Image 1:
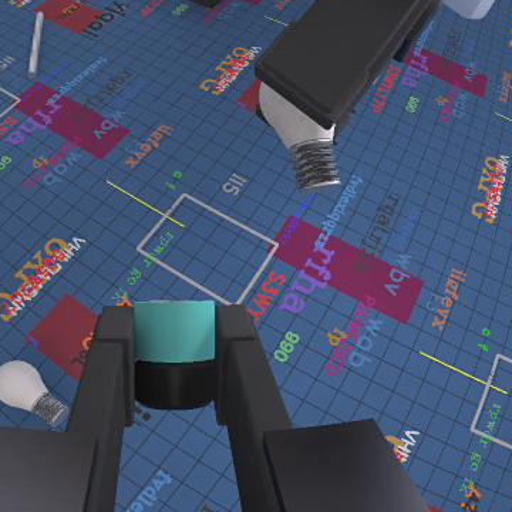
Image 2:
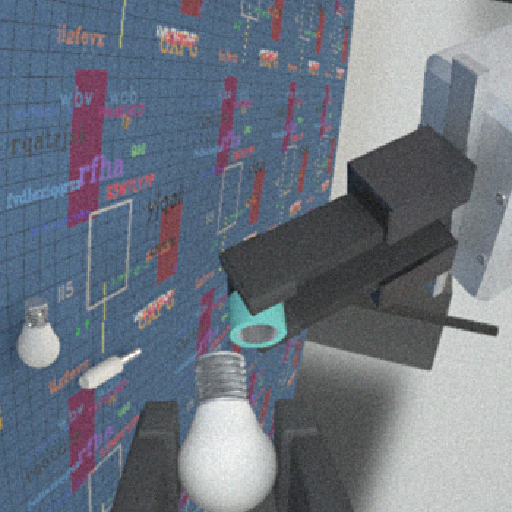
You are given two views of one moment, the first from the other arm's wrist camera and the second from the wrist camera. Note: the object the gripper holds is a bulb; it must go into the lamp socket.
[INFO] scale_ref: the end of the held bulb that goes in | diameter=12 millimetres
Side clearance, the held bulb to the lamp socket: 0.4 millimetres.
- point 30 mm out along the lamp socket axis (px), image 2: (265, 422)
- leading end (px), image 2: (219, 359)
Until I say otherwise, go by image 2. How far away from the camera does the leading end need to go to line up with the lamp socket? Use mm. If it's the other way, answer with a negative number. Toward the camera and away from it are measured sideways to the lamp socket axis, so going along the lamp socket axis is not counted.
+36.5
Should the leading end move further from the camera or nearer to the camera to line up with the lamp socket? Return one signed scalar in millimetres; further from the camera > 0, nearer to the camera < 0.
+36.5
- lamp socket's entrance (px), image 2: (258, 334)
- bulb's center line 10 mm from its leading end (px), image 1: (311, 152)
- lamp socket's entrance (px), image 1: (174, 301)
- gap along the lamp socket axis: 26.7 mm
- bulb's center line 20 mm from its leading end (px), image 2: (225, 441)
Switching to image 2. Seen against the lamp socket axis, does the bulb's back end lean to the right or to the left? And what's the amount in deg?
1 degree right
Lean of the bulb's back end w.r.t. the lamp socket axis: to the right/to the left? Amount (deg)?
1 degree right
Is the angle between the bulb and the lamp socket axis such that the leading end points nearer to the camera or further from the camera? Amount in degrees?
7 degrees nearer
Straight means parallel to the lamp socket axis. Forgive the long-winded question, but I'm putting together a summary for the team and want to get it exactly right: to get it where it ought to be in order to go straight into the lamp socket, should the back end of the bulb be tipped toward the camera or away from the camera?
Toward
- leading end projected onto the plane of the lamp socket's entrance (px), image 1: (325, 294)
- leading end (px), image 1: (319, 189)
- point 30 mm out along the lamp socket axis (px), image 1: (173, 174)
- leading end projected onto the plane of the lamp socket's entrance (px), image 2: (216, 269)
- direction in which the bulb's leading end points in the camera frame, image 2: [-0.06, -0.79, 0.60]
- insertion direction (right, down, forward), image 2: [-0.03, -0.72, 0.70]
